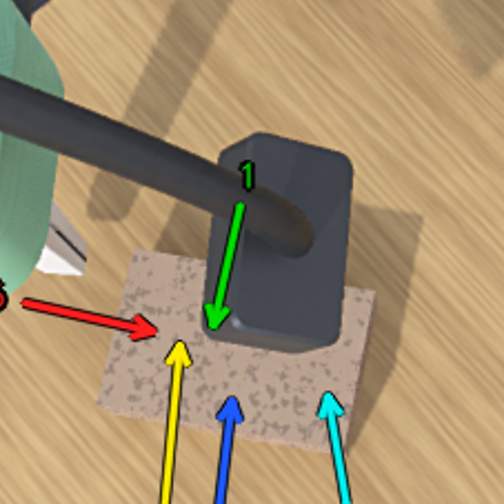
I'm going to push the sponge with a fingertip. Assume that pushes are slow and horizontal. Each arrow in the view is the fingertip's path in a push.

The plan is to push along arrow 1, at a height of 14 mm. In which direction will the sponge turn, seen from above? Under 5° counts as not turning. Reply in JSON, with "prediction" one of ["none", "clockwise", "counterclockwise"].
{"prediction": "counterclockwise"}
